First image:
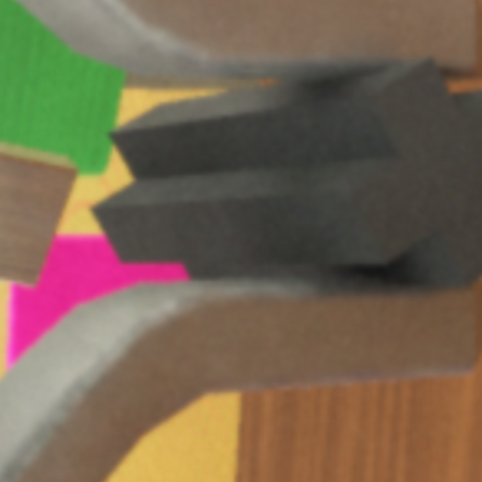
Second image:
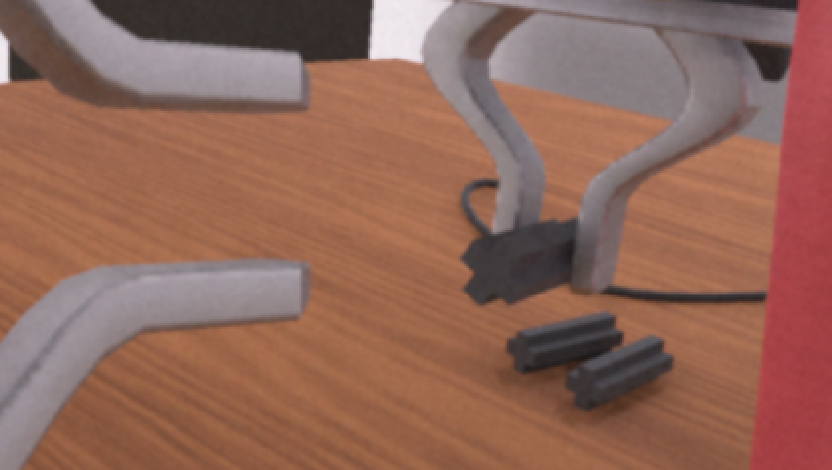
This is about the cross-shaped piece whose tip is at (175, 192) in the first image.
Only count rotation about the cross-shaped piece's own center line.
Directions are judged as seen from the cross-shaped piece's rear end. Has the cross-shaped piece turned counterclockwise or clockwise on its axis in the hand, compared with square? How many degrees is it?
counterclockwise, 29.5°
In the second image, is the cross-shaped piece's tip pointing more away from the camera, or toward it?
toward
